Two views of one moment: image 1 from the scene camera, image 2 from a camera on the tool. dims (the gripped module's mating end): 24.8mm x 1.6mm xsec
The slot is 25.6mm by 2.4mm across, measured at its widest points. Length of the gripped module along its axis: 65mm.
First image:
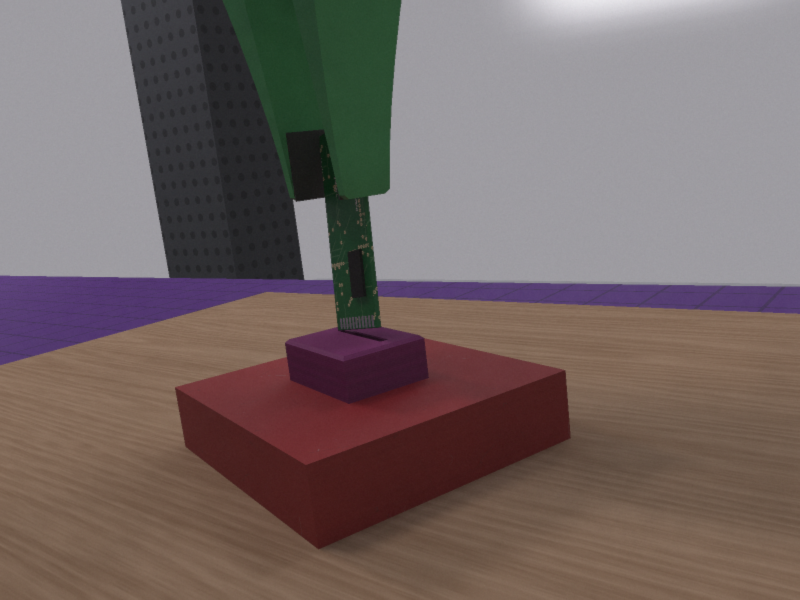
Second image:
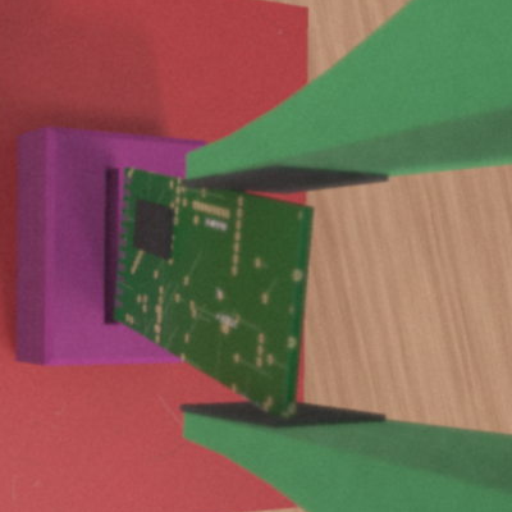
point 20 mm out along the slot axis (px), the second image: (168, 240)
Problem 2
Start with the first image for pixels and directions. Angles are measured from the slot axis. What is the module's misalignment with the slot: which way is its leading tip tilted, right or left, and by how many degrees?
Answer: Left, 2 degrees
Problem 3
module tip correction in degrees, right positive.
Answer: 2
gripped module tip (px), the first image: (358, 329)
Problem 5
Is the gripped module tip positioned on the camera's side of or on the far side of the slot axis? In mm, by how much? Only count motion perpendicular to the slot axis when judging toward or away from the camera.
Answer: 0.7 mm to the camera's side
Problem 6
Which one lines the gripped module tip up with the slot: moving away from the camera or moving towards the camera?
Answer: away
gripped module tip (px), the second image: (123, 243)
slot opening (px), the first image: (361, 334)
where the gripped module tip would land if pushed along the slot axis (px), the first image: (359, 335)
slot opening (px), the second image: (112, 244)
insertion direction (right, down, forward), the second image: [-0.52, -0.01, 0.85]
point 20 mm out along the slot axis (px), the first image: (354, 273)
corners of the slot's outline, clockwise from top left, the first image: (338, 330), (344, 329), (387, 339), (380, 341)
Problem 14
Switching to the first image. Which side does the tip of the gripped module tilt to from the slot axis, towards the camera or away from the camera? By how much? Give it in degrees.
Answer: 12 deg towards
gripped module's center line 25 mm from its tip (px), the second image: (176, 265)
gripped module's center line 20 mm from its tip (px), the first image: (352, 266)
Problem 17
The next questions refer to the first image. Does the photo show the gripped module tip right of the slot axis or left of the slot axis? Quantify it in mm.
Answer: 0.8 mm left
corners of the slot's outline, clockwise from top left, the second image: (106, 166), (119, 167), (118, 323), (105, 323)
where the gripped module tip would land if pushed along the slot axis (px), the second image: (117, 244)
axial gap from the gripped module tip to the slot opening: 2.2 mm
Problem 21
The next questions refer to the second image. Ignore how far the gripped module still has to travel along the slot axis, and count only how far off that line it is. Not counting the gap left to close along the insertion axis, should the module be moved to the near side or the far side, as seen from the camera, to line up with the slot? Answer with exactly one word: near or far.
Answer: near
